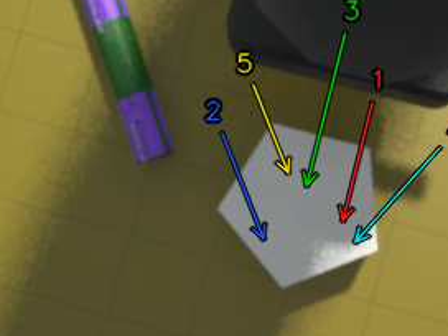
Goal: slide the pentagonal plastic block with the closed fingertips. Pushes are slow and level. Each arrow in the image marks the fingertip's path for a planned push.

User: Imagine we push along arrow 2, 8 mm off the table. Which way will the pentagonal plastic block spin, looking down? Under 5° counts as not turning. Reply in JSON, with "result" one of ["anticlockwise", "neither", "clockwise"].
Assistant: {"result": "anticlockwise"}
